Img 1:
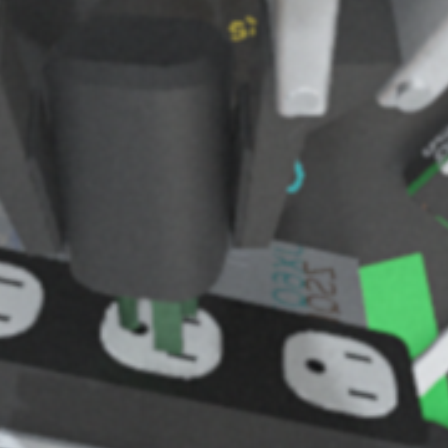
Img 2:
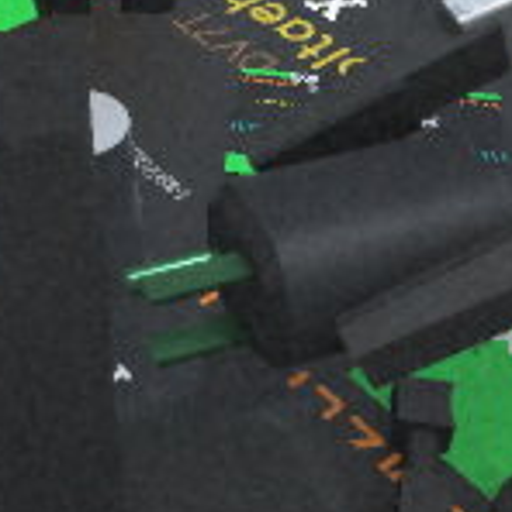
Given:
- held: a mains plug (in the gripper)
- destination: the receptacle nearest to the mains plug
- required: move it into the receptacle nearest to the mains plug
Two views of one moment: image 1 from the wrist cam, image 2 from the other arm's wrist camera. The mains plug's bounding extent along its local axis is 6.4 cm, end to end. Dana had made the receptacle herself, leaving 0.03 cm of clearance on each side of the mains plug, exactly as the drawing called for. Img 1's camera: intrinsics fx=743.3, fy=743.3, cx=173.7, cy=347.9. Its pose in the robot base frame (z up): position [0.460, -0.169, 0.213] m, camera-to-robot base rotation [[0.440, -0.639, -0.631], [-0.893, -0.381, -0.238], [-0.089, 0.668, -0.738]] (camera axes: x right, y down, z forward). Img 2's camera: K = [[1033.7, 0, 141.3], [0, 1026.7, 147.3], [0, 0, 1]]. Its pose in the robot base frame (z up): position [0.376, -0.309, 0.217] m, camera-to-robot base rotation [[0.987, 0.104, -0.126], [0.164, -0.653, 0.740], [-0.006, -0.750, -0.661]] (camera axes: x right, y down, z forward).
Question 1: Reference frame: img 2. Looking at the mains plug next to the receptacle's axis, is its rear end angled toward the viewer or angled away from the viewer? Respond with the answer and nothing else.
away
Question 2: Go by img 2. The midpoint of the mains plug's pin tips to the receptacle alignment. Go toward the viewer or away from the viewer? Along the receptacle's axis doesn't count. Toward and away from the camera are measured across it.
away
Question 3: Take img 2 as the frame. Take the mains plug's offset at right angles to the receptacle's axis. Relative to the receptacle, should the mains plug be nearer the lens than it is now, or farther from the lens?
Farther
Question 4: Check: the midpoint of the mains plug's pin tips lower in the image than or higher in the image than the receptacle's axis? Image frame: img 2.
higher
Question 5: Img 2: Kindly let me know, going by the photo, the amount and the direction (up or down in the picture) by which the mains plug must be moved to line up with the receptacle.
Down, 5 mm
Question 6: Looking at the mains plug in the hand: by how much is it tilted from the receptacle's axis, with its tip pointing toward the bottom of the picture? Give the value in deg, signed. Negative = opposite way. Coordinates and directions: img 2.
+10
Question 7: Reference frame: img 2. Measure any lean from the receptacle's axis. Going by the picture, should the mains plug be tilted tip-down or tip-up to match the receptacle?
tip-up
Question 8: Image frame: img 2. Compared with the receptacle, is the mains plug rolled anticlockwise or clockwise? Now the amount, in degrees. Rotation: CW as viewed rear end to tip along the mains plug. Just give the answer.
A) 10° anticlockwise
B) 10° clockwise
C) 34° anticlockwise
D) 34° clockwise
B
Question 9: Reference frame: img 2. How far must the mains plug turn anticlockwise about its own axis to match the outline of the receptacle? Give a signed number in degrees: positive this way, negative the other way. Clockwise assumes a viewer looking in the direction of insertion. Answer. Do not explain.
+10
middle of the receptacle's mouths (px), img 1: (162, 333)
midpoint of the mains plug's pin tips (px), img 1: (154, 329)
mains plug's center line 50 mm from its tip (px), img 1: (142, 116)
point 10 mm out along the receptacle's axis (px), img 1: (171, 300)
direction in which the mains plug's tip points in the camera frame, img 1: [0.02, 0.74, 0.67]
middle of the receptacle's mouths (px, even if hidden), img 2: (106, 337)
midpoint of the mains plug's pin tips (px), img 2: (135, 303)
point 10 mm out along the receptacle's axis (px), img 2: (168, 333)
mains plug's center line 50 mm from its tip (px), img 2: (413, 231)
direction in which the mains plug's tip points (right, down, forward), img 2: [-0.95, 0.21, -0.23]
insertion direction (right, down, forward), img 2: [-1.00, 0.06, -0.06]
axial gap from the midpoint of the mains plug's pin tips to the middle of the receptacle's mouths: 5 mm
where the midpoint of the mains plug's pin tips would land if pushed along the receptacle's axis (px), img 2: (105, 306)
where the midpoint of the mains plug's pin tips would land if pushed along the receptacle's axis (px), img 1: (150, 345)
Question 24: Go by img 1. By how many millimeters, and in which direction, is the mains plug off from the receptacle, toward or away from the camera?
5 mm toward the camera
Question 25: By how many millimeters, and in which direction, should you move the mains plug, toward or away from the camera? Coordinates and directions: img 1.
5 mm away from the camera
